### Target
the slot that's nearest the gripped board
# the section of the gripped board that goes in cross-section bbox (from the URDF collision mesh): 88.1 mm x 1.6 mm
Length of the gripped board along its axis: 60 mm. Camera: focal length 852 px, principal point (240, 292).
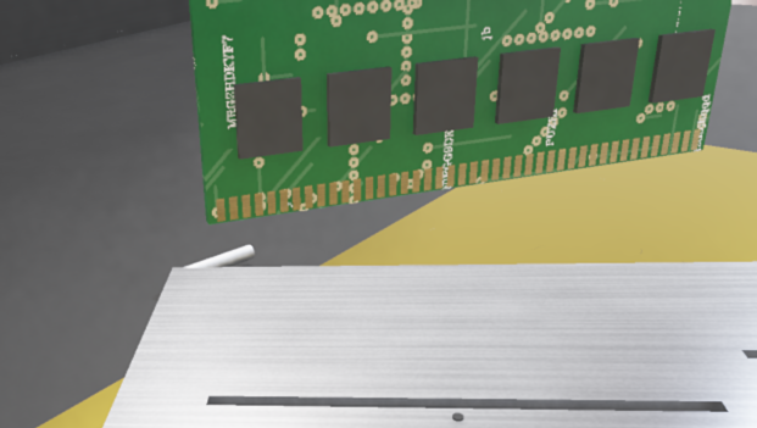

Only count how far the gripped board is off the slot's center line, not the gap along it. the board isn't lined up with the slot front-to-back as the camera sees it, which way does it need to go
forward, toward the camera
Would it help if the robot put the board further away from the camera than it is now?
No
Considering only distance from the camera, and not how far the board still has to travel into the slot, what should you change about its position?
Move it closer to the camera
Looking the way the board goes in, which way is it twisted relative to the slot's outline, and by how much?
Counterclockwise, 22°
